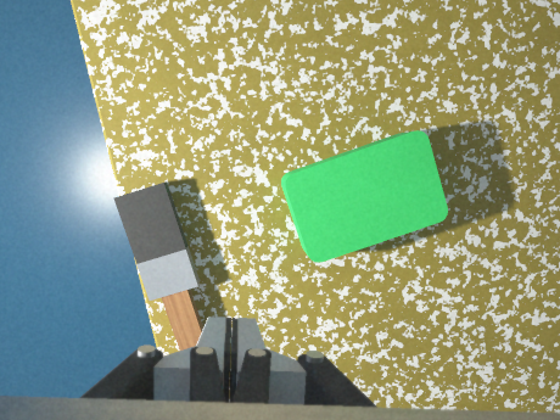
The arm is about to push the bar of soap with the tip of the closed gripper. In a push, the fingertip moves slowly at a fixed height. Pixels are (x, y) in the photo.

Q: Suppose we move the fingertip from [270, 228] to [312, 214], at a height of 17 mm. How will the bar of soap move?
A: It slides along with almost no turn.
